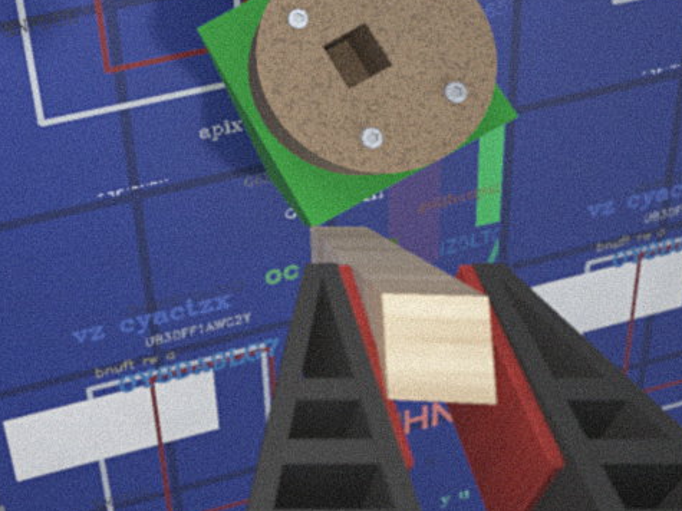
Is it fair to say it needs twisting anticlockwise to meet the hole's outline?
Yes

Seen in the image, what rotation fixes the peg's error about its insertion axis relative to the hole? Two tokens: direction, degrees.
anticlockwise 28.2

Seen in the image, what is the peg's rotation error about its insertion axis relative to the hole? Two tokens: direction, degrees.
clockwise 28.2

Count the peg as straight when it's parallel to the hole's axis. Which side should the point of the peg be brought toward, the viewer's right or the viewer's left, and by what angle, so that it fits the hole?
The viewer's left, 2.9°

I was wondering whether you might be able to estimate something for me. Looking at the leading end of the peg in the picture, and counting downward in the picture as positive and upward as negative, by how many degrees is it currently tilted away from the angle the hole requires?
-3.1°

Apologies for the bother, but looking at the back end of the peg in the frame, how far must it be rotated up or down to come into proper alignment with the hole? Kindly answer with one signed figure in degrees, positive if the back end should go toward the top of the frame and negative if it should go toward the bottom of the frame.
+3.1°

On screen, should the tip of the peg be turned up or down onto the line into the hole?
down

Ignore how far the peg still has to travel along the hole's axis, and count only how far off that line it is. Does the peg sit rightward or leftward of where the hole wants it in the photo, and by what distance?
Leftward, 12 mm

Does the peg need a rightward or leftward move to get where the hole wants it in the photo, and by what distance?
Rightward, 12 mm

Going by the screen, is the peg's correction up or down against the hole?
The correction is up on the screen.
